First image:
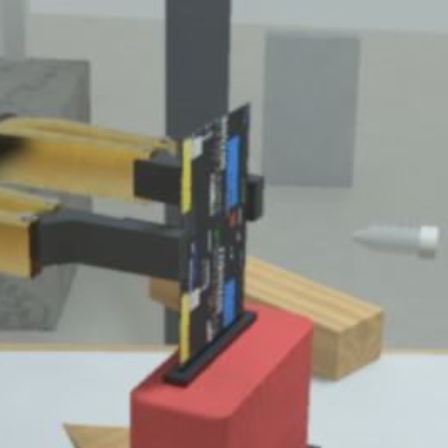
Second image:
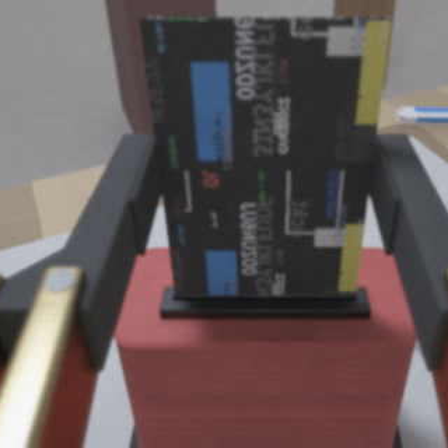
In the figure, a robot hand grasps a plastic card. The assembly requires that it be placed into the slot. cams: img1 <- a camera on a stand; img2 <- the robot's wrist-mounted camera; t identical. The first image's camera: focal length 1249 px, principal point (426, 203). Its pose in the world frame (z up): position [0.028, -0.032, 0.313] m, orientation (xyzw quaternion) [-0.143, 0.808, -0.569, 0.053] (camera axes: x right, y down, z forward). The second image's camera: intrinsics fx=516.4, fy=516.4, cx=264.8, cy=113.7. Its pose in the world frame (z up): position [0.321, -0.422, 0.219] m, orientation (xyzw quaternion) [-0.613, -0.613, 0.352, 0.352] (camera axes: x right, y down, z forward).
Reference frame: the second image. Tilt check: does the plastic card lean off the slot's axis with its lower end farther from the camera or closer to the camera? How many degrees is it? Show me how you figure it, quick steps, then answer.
Lower end at (265, 293)
50 mm back along its center line: (265, 155)
If it were straight, that would be at (265, 156)
The difference has a component of 0.3 px farther from the camera
At about 2.31 px/mm, that's 0.3 / 2.31 = 0.1 mm
Its back end leans asin(0.1 / 50) = 0° that way
So: 0 deg
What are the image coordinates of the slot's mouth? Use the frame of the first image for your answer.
(213, 340)
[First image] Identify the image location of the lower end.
(213, 336)
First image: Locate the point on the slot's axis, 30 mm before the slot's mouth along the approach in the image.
(214, 268)
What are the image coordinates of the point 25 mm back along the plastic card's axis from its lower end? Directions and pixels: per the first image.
(214, 276)
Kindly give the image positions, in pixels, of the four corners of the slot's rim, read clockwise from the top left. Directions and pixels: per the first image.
(178, 370), (240, 313), (244, 313), (182, 371)
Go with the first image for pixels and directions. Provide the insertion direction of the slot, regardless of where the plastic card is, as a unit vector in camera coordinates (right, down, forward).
[-0.08, 0.93, 0.35]
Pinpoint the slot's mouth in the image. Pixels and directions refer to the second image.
(265, 297)
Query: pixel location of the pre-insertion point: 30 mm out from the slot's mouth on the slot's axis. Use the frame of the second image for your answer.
(265, 221)
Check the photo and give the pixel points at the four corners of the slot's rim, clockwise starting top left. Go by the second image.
(177, 295), (353, 295), (354, 299), (176, 299)
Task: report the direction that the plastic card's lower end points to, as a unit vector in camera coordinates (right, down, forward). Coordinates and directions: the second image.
[0.00, 0.86, 0.50]
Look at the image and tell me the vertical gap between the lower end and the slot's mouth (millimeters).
1.6
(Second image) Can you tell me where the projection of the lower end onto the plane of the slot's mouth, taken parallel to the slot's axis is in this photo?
(265, 297)
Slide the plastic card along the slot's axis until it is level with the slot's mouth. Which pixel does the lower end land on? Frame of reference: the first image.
(213, 340)
